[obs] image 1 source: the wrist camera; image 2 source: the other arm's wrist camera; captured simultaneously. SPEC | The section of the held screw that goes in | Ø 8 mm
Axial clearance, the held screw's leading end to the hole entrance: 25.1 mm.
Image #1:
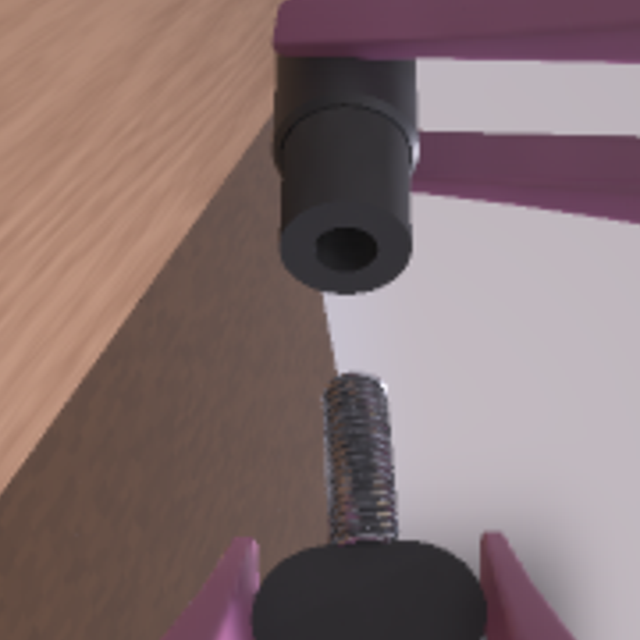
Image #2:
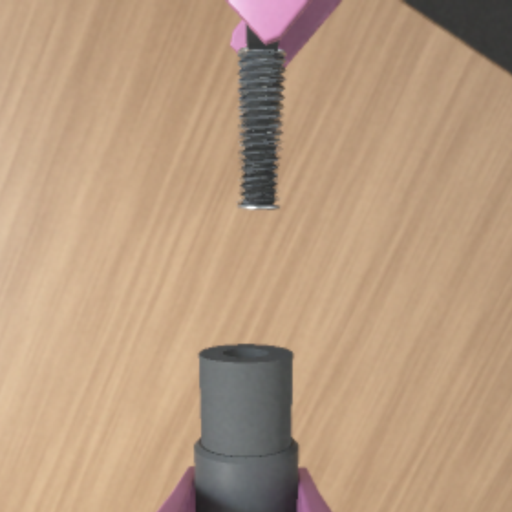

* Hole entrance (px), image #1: [345, 249]
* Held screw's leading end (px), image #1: [354, 391]
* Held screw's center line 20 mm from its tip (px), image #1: [363, 531]
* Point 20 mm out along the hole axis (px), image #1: [345, 369]
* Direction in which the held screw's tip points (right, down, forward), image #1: [-0.04, -0.84, 0.54]
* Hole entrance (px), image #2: [245, 352]
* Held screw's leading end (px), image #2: [258, 208]
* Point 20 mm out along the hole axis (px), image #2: [245, 240]
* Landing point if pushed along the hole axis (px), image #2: [258, 354]
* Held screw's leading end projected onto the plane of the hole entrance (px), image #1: [353, 237]
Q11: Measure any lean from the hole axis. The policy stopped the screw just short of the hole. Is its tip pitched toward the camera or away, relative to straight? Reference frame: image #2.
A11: Its tip is pitched away from the camera.
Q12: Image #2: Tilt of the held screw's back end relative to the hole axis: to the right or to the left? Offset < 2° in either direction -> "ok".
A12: ok
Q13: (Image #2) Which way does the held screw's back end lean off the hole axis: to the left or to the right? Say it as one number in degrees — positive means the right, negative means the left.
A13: 1
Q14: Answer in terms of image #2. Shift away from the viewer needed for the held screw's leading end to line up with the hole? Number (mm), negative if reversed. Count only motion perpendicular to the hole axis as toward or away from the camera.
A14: 1.2
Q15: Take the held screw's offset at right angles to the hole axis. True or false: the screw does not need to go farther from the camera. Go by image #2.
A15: False
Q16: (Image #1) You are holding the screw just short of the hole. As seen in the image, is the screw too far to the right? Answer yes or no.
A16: Yes
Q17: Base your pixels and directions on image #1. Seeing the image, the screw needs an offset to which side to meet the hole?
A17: The left
